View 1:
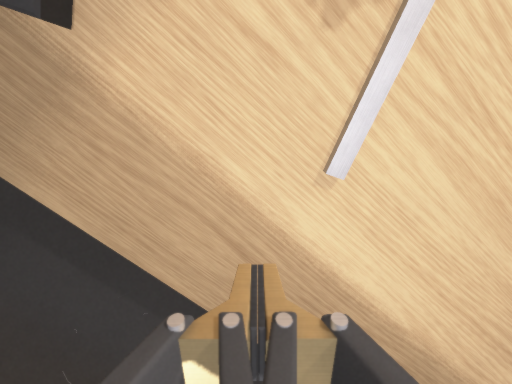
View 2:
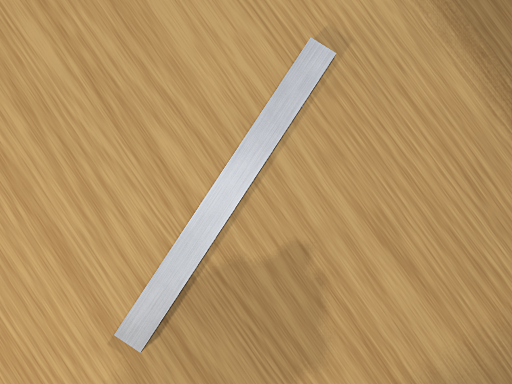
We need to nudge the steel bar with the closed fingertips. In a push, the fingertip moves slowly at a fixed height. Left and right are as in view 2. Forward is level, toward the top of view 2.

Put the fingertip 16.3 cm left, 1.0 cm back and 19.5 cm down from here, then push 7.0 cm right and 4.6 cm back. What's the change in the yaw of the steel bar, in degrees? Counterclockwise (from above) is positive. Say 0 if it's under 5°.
-27
